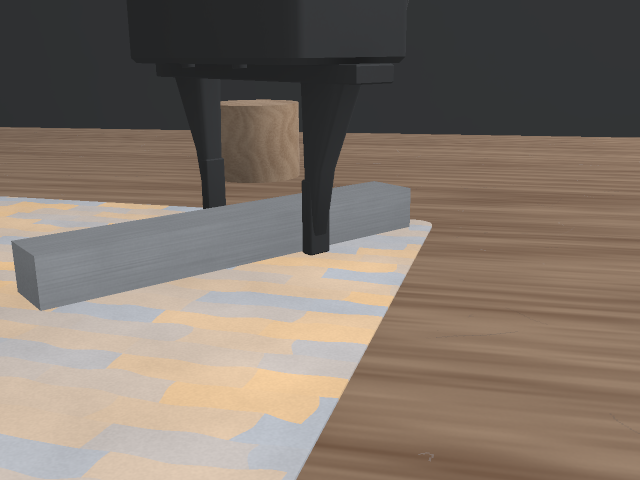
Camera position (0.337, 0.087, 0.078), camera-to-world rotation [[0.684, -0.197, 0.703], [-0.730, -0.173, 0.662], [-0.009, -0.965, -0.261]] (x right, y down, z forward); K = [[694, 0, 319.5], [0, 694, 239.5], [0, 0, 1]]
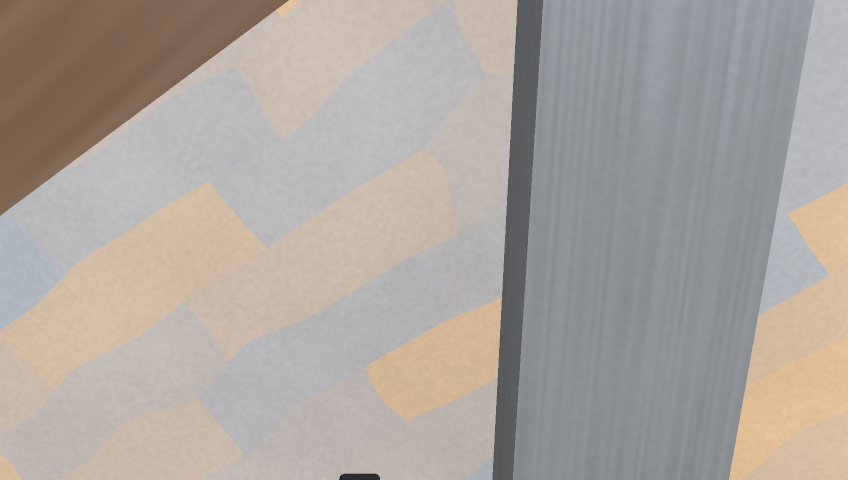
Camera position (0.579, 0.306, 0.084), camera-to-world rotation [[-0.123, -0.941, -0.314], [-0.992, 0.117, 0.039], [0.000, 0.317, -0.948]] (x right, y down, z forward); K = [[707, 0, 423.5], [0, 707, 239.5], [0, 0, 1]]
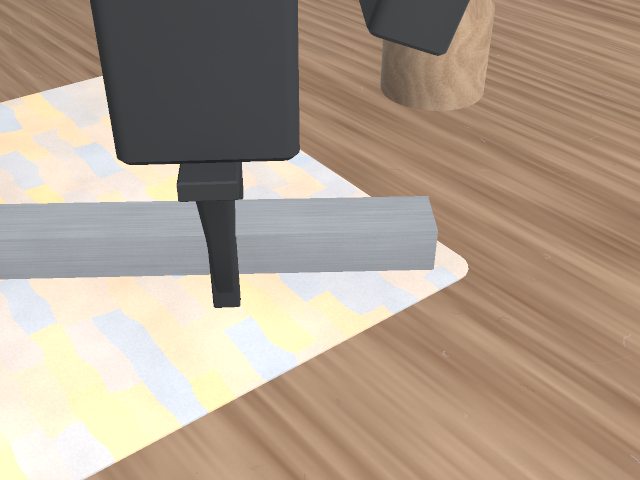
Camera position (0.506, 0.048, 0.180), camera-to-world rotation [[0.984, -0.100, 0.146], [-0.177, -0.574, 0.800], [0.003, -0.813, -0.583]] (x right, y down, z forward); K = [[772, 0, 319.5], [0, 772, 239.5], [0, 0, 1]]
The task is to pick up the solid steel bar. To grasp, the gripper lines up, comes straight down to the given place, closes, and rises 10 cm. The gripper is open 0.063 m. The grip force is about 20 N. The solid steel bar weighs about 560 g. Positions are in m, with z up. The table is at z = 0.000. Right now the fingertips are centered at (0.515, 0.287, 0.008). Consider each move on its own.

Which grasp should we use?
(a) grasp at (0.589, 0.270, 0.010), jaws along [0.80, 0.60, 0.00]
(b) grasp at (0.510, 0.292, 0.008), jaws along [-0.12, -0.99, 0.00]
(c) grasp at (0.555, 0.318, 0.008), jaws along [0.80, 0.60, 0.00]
(b)

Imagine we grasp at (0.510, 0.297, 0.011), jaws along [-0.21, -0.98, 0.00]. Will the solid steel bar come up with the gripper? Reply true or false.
true

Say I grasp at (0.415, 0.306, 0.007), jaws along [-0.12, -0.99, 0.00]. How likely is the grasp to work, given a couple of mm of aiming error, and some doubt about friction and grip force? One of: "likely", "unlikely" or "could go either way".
unlikely

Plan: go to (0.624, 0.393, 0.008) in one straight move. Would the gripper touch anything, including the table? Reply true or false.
true

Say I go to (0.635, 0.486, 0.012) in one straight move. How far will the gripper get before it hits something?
About 0.027 m

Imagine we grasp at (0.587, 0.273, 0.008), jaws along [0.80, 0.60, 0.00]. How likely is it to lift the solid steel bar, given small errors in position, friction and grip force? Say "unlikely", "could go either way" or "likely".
unlikely
